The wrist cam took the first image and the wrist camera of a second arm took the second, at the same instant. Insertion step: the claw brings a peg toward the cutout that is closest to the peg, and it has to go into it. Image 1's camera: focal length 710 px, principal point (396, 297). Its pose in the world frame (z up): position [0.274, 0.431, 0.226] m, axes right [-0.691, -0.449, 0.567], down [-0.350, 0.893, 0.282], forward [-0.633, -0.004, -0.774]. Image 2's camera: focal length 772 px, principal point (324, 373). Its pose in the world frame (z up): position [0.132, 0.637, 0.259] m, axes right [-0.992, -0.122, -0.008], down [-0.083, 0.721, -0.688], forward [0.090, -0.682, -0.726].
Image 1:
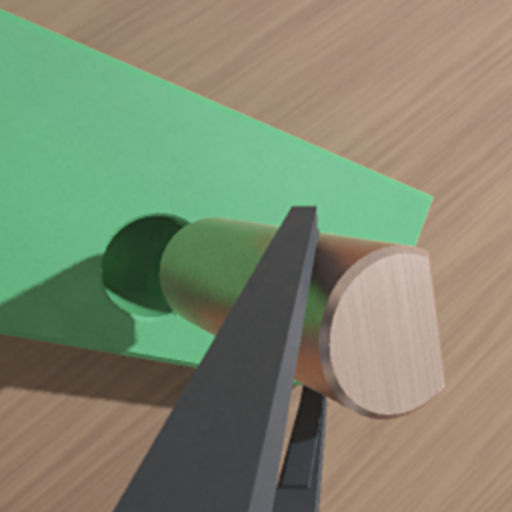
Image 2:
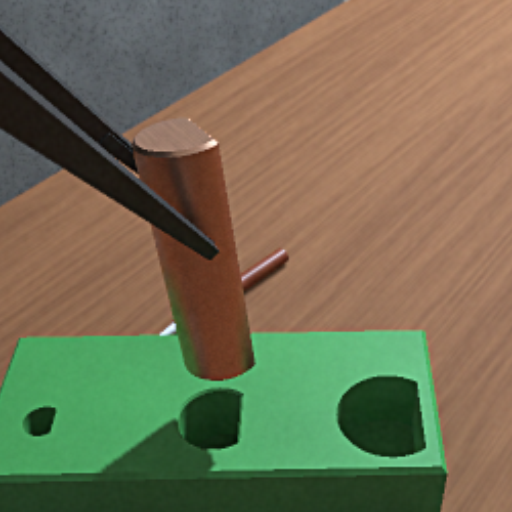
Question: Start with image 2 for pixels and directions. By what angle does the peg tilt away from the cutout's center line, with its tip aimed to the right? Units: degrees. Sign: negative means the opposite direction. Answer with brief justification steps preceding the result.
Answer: Tip at (222, 358)
50 mm back along its center line: (198, 237)
If it were straight, that would be at (206, 247)
The difference has a component of 6.1 px to the left
At about 3.15 px/mm, that's 6.1 / 3.15 = 1.9 mm
Its back end leans asin(1.9 / 50) = 2° that way, so its tip points to the right
Answer: 2
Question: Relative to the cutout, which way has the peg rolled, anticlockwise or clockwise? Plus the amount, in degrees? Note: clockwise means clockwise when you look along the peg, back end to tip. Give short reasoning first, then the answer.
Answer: Across its tip, its midline runs from (198, 367) to (247, 349)
Matched to the cutout, that would run from (196, 360) to (249, 356)
So it's rolled about 29° anticlockwise
Answer: 29° anticlockwise
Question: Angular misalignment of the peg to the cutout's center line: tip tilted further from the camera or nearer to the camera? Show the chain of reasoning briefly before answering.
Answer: If it were straight, the peg would be seen about 45° from end-on
It's seen about 53° from end-on
Its back end leans 53 - 45 = 8° further from the camera, so its tip points nearer to the camera
Answer: nearer
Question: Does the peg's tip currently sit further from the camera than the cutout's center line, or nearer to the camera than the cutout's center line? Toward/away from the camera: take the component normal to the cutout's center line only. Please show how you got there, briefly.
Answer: Image 2: tip at (222, 358), cutout at (216, 417)
Image 1: tip at (214, 272), cutout at (157, 268)
Let g be the gap along the axis, d the offset away from image 2's camera, and s the offset to the right in image 2
s ≈ 5.8 mm
In image 2 it looks 20.9 mm out along the axis: 0.66 g + 0.75 d - 0.01 s = 20.9
In image 1 it looks 10.9 mm out along the axis: 0.38 g - 0.53 d + 0.76 s = 10.9
Solving: g = 25.2 mm, d = 5.8 mm
Answer: further
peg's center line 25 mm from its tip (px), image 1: (252, 285)
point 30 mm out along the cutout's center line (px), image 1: (195, 298)
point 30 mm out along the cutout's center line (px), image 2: (207, 362)
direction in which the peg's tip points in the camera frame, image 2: [0.07, 0.77, 0.63]
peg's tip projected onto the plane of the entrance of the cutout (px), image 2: (229, 404)
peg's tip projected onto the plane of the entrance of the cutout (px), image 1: (181, 249)
